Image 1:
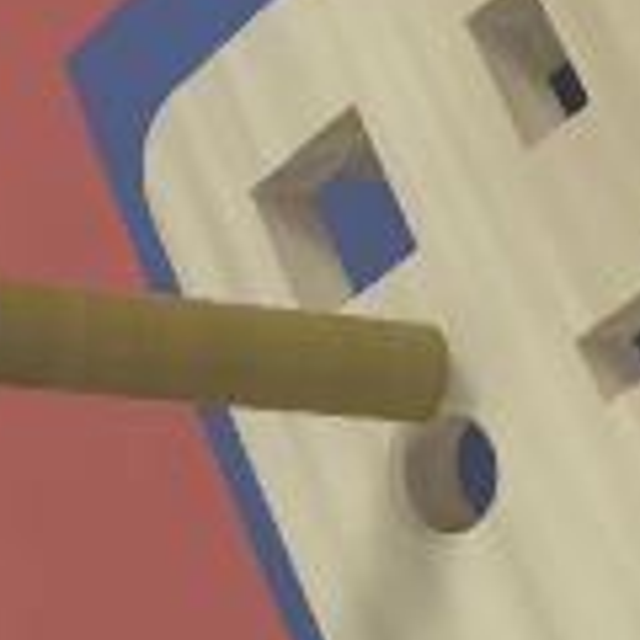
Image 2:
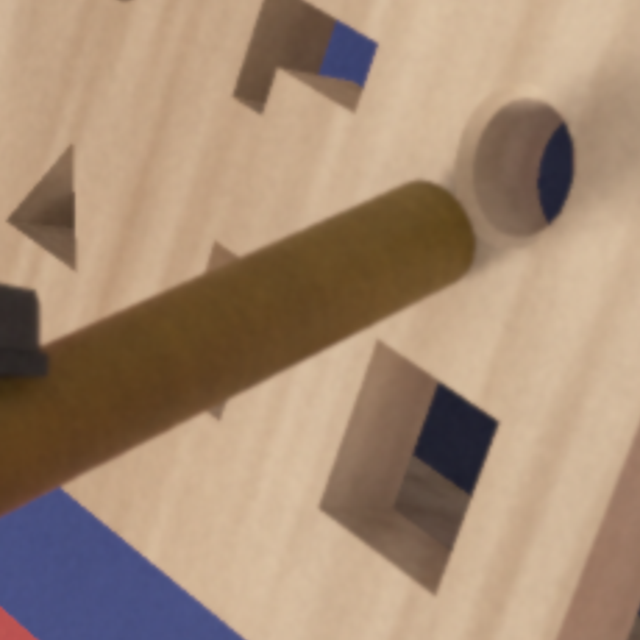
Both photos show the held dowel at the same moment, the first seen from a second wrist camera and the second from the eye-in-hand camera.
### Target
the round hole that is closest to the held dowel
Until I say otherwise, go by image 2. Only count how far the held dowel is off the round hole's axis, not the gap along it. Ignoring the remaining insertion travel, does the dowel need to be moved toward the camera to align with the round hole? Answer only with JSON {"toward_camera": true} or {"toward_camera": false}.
{"toward_camera": true}
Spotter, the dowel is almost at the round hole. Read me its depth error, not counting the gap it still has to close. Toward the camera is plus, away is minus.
-5.2 mm
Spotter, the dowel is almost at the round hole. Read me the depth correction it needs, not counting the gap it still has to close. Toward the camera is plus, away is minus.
+5.2 mm
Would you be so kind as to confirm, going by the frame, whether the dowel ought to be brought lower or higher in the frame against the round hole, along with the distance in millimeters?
Higher, 5.0 mm
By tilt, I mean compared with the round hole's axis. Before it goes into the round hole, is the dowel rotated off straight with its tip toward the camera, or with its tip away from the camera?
It's rotated with its tip away from the camera.
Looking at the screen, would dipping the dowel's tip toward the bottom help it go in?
Yes
